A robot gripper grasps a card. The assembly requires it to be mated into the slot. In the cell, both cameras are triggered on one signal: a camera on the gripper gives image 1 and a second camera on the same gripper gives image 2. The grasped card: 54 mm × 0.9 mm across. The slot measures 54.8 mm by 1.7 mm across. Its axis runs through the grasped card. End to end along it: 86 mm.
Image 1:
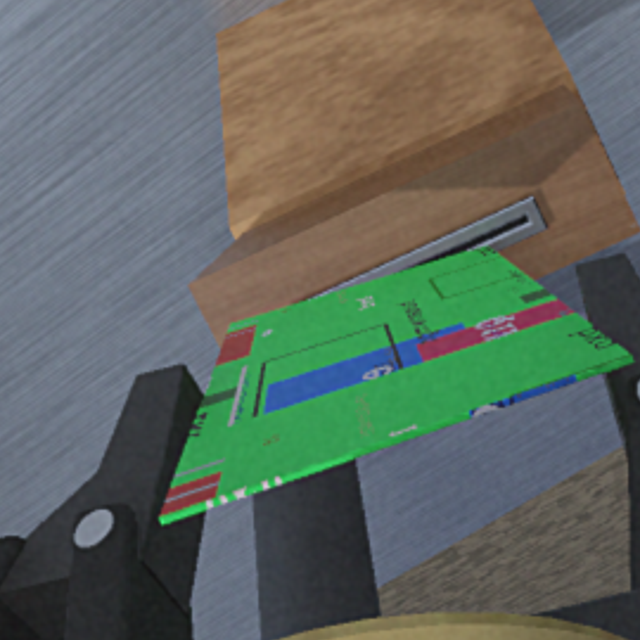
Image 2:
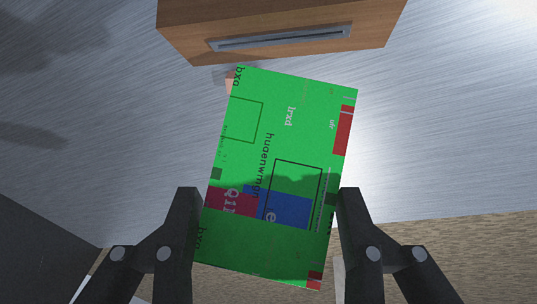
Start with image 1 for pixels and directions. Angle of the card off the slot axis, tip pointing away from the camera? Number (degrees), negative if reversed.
9.8

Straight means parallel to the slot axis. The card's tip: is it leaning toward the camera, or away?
away

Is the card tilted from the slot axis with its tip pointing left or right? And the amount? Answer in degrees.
8.4 deg left

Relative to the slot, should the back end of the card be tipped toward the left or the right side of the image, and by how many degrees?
Toward the left side, 8.4 degrees

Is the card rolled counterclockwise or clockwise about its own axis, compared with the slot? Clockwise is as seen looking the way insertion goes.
clockwise

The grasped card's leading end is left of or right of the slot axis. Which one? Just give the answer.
left

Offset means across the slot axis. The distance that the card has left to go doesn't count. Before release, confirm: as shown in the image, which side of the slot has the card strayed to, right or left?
Left
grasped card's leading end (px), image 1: (362, 285)
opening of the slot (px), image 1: (415, 270)
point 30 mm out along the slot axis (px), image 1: (403, 317)
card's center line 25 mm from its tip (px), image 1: (371, 312)
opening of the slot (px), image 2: (277, 40)
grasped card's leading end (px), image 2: (297, 76)
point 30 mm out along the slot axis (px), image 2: (277, 106)
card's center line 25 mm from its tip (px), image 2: (285, 131)
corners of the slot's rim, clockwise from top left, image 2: (218, 45), (341, 31), (341, 34), (219, 47)
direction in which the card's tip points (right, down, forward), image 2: [0.22, -0.97, 0.09]
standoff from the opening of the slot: 14.9 mm
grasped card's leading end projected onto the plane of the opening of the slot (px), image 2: (296, 45)
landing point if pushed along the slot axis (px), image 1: (371, 264)

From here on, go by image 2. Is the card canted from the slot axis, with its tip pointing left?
no

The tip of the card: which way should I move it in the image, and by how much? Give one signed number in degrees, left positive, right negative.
12.7°
